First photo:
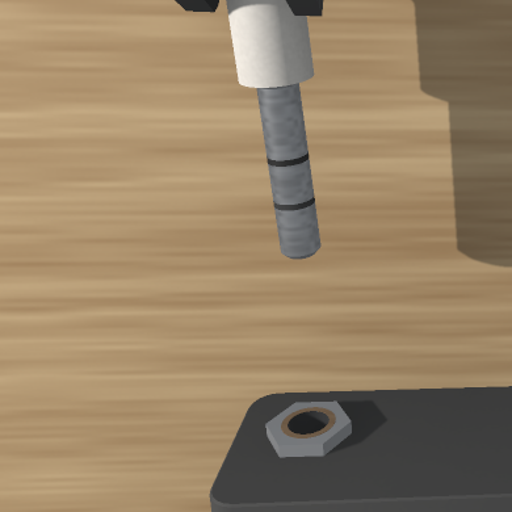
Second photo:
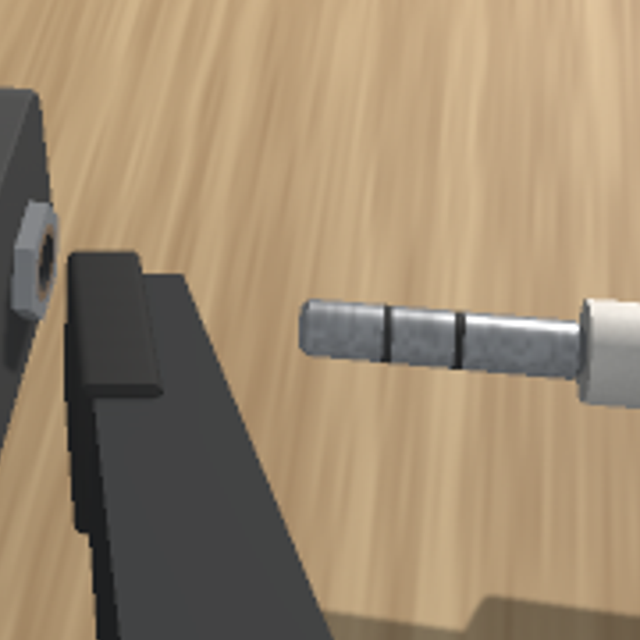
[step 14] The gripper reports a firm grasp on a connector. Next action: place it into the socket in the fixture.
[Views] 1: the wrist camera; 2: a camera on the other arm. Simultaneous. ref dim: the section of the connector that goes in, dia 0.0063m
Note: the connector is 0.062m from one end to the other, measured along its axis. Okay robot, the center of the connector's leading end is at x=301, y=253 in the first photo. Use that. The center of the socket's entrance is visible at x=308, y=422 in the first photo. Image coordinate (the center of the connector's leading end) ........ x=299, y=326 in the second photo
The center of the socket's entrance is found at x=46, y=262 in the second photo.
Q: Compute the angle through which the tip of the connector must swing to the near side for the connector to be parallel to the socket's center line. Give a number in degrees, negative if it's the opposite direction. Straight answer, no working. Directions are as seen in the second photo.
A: -1.0
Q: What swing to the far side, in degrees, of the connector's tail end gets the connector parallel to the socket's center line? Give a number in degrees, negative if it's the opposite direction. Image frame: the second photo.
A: -1.0
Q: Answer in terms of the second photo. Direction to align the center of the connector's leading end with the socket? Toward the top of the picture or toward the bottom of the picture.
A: up
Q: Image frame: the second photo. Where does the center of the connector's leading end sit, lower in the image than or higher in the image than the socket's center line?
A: lower
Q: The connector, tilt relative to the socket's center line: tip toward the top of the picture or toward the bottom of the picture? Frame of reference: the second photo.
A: down
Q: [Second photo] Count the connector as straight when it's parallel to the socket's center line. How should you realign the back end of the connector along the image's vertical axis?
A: Tilt it down
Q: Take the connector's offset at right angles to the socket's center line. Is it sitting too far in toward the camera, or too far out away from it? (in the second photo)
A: Too far out away from it
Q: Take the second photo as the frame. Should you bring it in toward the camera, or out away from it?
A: In toward the camera
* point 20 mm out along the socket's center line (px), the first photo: x=298, y=316
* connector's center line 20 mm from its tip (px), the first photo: x=285, y=138
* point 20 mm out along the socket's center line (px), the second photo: x=222, y=284
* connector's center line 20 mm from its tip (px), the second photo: x=486, y=342
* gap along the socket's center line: 29 mm
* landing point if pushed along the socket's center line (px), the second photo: x=50, y=294
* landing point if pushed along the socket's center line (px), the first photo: x=315, y=403
